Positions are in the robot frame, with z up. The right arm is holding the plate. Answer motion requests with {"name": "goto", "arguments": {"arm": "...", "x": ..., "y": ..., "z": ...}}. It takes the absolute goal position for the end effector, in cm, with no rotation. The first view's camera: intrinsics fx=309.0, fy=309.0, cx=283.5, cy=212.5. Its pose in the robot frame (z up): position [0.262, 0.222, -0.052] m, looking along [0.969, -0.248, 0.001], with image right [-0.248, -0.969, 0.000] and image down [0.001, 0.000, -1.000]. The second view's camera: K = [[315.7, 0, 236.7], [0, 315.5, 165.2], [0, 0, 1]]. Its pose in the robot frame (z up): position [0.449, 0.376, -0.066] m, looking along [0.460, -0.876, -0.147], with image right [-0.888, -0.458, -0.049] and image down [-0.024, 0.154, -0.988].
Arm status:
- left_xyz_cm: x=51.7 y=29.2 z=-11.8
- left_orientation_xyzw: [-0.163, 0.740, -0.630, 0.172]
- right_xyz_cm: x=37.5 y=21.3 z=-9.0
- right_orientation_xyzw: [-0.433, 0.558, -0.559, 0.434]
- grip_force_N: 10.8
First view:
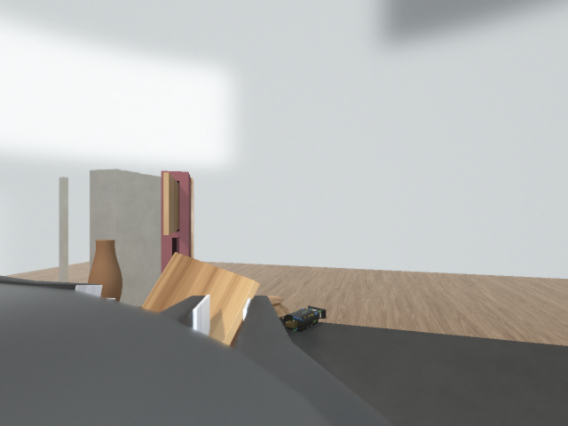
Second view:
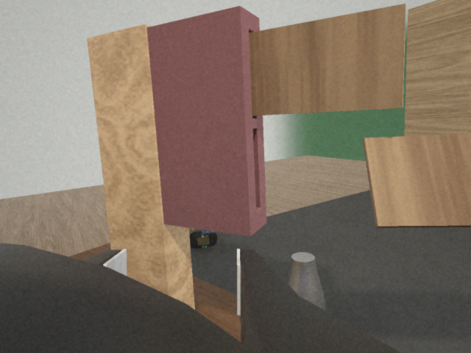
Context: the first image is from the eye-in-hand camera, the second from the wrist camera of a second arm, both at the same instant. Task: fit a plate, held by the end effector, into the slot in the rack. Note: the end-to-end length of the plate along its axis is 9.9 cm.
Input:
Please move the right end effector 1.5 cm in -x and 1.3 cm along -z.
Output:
{"name": "goto", "arguments": {"arm": "right", "x": 36.0, "y": 21.3, "z": -10.3}}
